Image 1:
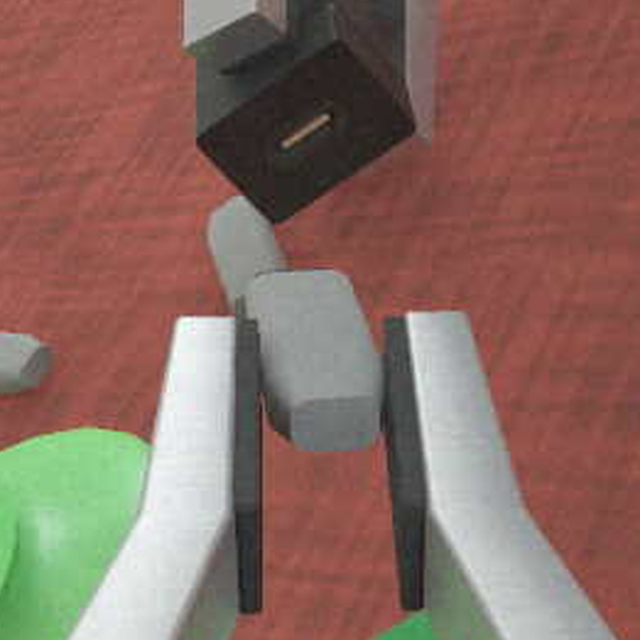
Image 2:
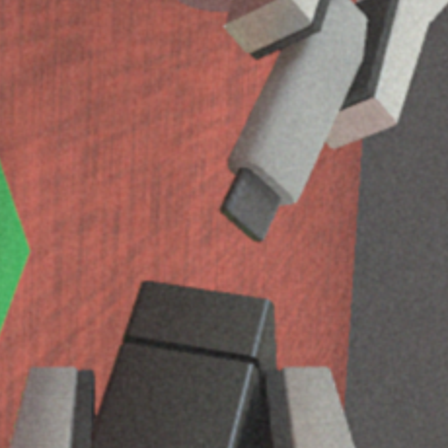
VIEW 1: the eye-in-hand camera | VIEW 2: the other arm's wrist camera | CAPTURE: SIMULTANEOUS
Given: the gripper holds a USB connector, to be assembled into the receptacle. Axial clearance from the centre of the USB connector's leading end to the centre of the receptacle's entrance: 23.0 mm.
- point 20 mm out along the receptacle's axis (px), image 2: [246, 220]
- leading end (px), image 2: [240, 226]
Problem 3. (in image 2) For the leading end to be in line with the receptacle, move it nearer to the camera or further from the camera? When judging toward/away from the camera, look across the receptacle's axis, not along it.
nearer
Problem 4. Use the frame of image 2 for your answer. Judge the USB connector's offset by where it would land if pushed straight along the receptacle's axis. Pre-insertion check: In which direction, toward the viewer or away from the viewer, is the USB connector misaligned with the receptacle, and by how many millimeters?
Away from the viewer, 5.1 mm
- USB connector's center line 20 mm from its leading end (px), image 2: [296, 108]
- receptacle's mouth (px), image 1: [306, 134]
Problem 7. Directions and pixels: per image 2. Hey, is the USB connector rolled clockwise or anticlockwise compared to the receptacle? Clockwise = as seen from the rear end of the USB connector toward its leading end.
clockwise
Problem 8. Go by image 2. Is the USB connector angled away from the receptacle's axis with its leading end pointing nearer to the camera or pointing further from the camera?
further
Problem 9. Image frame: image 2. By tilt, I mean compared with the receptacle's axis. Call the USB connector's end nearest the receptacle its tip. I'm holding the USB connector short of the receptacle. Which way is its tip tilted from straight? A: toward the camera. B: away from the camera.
B
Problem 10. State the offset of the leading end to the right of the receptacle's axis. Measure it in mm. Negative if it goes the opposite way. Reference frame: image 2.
-0.5
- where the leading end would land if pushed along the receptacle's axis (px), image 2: [201, 365]
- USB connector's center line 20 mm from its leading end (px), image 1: [312, 347]
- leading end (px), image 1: [292, 279]
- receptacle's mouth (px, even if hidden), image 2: [211, 344]
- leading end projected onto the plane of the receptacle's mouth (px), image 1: [281, 166]
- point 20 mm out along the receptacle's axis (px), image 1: [317, 230]
